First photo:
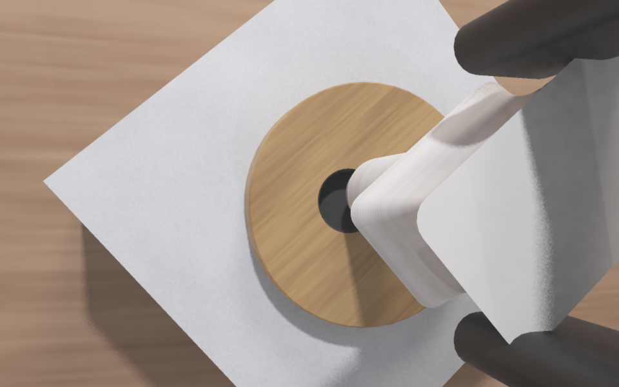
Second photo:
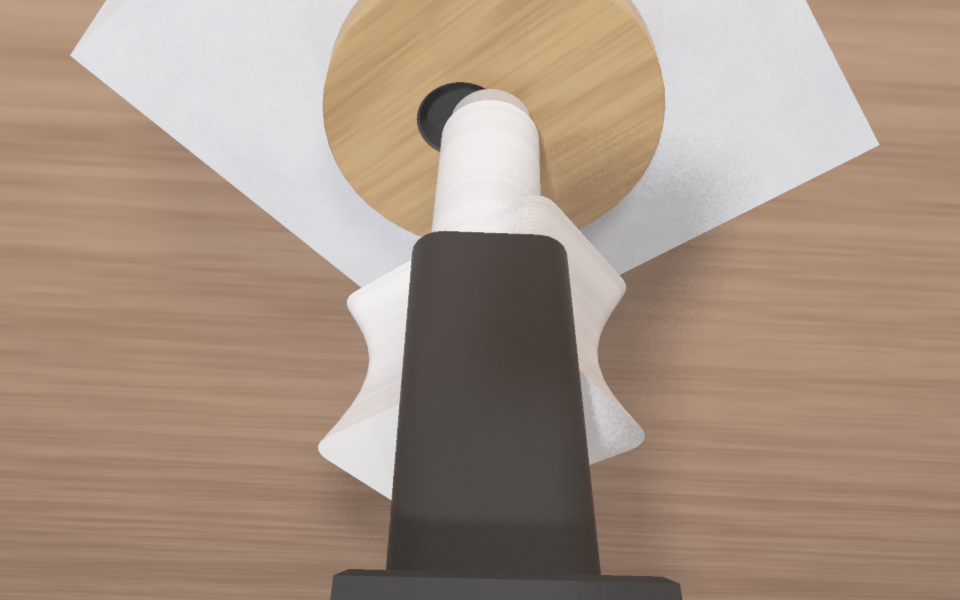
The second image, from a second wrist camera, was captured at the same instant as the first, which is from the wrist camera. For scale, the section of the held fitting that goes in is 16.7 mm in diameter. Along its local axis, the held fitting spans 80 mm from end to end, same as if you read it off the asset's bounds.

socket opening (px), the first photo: [348, 200]
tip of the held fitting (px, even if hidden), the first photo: [372, 193]
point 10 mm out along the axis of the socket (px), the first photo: [361, 201]
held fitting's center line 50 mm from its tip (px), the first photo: [460, 193]
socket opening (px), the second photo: [461, 121]
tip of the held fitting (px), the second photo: [491, 122]
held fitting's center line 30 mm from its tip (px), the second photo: [487, 216]
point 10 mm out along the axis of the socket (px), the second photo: [460, 149]
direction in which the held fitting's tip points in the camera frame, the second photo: [0.03, -0.72, 0.69]
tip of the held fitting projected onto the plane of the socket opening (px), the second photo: [490, 114]
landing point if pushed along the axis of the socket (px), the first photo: [368, 193]

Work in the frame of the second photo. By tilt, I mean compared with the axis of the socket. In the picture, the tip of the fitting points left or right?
right

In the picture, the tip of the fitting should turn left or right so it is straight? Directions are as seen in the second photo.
left

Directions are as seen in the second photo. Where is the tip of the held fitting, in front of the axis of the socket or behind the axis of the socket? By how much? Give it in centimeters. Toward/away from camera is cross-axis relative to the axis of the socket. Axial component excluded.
in front, 0.2 cm

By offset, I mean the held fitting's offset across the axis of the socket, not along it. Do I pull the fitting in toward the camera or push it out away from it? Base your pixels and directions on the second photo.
Push it out away from the camera, 2 mm.
